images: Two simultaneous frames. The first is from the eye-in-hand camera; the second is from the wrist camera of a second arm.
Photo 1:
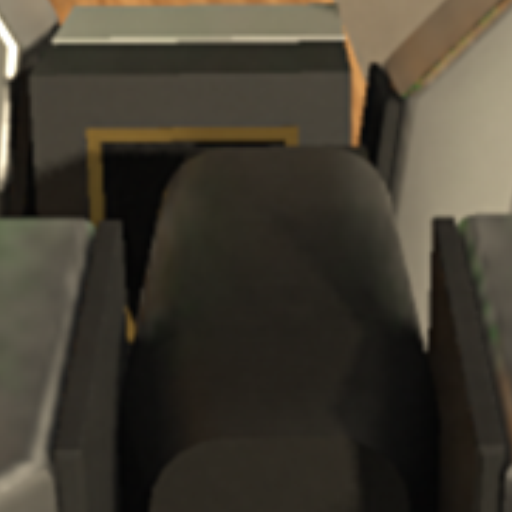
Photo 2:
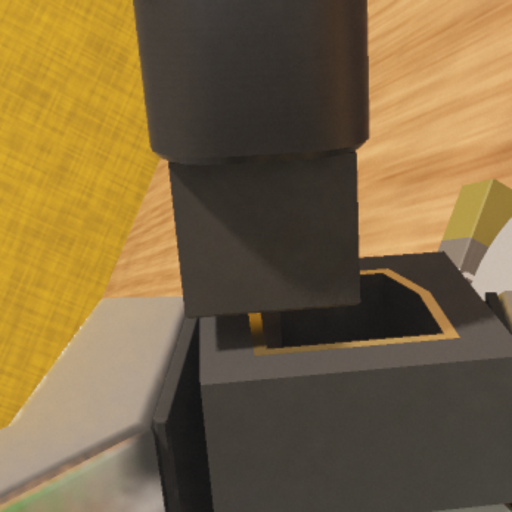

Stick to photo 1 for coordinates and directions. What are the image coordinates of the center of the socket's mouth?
(195, 236)

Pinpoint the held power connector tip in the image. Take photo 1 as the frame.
(276, 237)

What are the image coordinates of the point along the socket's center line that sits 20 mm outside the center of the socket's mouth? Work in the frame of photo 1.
(181, 333)

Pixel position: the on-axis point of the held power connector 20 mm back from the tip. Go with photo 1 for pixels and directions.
(277, 338)

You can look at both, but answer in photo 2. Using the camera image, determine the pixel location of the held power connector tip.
(267, 281)

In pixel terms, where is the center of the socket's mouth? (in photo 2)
(342, 306)

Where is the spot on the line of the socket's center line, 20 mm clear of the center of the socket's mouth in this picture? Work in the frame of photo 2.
(334, 37)

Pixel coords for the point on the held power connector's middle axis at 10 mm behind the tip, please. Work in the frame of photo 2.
(258, 148)

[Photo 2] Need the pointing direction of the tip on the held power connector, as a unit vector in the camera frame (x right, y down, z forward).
[0.03, 0.91, 0.42]

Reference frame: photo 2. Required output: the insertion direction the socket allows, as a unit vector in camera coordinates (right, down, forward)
[0.03, 0.91, 0.42]

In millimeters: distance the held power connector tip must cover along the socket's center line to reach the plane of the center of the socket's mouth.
2.9 mm

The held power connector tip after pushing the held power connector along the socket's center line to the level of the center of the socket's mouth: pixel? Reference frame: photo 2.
(269, 316)

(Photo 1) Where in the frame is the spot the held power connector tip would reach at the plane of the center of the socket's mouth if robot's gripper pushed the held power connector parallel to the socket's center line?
(276, 225)

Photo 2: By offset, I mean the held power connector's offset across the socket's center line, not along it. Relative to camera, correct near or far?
Far

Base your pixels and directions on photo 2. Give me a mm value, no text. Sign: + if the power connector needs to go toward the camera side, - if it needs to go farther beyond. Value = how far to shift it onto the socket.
-1.2

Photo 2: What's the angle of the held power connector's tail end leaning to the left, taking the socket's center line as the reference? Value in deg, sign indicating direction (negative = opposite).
0

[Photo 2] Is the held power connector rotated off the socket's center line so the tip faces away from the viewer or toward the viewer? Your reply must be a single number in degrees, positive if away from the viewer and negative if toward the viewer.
0
